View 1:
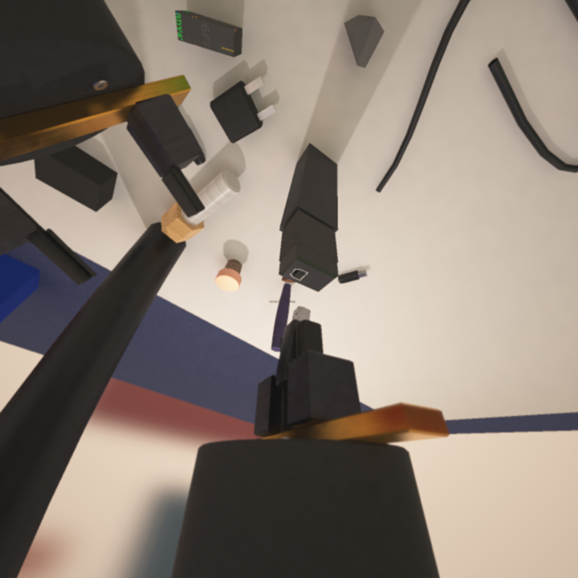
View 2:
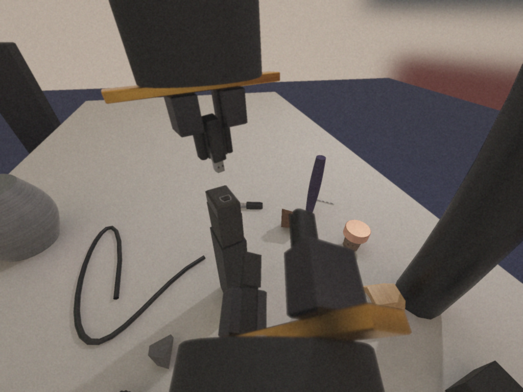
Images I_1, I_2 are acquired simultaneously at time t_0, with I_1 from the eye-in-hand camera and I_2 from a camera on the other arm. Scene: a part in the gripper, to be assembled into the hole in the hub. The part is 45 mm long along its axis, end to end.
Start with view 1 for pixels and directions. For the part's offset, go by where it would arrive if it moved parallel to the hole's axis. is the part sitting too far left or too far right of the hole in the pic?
too far right

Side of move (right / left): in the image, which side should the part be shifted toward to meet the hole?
Left

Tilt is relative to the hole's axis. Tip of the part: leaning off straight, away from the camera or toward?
Away

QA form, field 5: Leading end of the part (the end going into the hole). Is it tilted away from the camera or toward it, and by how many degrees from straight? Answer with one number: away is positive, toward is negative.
9°

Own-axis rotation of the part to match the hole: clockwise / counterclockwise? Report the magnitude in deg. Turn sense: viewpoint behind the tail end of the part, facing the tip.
Hard to tell from this view: somewhere between 12° clockwise and 16° counterclockwise. I'd look again from closer, or from another side.

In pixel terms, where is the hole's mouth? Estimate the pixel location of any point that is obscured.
(298, 274)

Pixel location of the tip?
(301, 310)

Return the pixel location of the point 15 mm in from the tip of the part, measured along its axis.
(298, 332)

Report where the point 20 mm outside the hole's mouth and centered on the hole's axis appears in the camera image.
(297, 299)

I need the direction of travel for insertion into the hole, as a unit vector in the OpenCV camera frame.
[0.05, -0.79, 0.61]

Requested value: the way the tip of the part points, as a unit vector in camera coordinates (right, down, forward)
[0.14, -0.67, 0.73]

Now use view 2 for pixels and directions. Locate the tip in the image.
(219, 169)

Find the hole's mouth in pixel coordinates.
(225, 198)

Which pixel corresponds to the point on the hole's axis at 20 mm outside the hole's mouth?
(223, 178)

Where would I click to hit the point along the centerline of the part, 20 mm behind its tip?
(215, 148)

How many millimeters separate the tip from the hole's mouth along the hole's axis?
27 mm

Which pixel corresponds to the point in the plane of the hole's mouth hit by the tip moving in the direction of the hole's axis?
(223, 197)

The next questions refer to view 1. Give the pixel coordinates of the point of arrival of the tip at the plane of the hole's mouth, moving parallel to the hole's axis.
(302, 274)

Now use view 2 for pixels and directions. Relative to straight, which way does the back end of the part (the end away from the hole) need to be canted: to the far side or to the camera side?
Far side

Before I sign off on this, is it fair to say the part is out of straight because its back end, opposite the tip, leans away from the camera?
No
